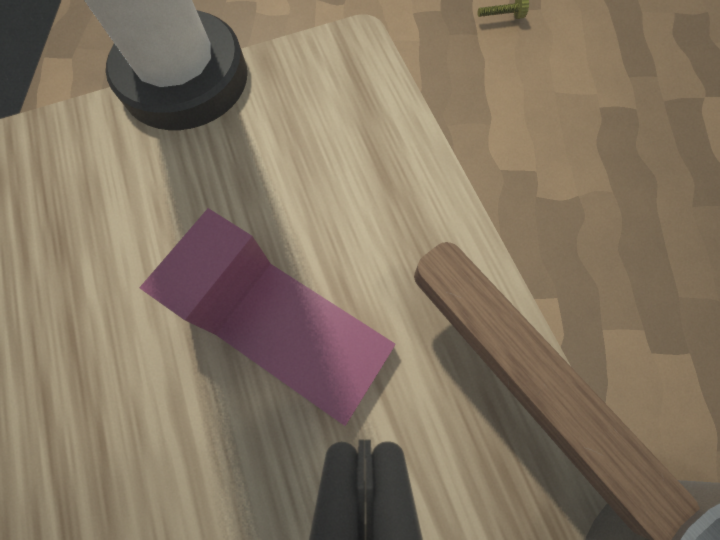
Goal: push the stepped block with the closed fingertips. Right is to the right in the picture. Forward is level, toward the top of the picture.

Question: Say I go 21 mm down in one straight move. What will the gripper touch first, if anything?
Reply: Nothing
